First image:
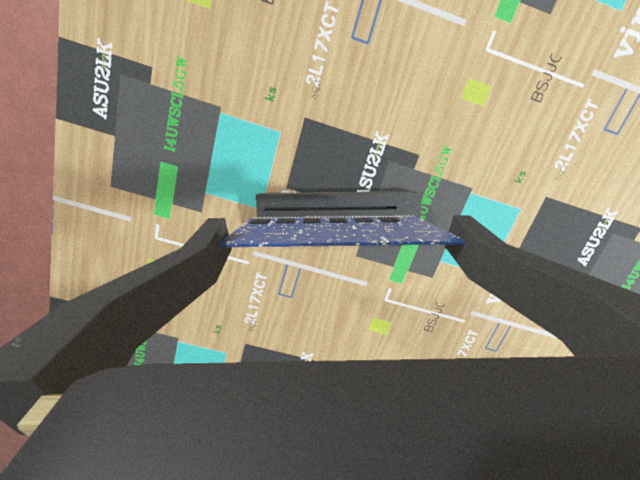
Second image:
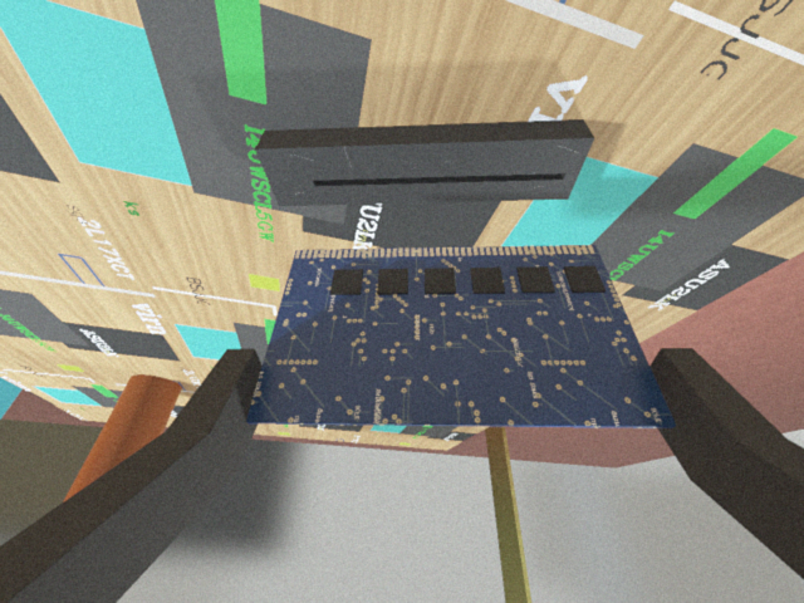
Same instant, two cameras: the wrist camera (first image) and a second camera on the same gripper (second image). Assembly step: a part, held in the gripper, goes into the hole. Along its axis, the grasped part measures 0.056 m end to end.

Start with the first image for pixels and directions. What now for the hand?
It's lined up and straight, so guide it straight in.

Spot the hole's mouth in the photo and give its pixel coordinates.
(330,208)

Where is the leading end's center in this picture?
(333,217)

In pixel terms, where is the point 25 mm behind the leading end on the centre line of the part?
(336,226)

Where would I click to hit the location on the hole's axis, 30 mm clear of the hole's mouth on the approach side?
(332,215)

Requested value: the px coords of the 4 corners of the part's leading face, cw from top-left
(255,217), (409,215), (409,218), (256,219)

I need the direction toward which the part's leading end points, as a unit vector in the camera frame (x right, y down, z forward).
[-0.01, -0.27, 0.96]

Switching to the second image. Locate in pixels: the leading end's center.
(442,248)

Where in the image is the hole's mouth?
(436,180)

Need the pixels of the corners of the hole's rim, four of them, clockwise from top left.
(316,180), (562,173), (559,179), (318,186)

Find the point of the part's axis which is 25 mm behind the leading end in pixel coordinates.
(446,312)

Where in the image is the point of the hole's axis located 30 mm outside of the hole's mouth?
(440,232)

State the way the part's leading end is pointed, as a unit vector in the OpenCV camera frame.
[0.02, -0.81, 0.58]

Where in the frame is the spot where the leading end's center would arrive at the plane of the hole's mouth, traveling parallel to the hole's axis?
(437,180)

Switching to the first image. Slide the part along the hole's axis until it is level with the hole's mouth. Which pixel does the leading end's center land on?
(329,208)
